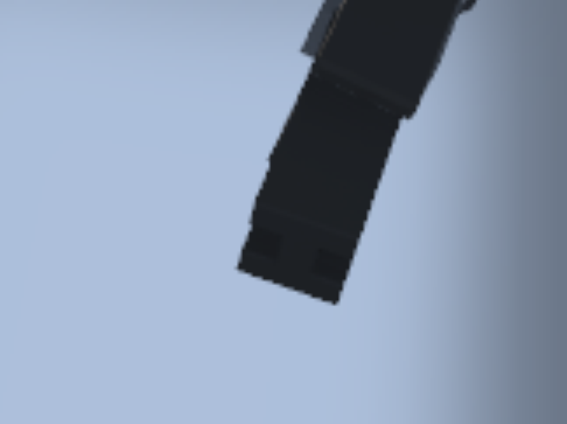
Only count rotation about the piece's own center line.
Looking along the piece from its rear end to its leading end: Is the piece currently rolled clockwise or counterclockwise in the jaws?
clockwise

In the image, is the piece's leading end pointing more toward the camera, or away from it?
toward

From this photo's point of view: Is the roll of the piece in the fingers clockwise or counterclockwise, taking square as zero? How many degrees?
counterclockwise, 7°
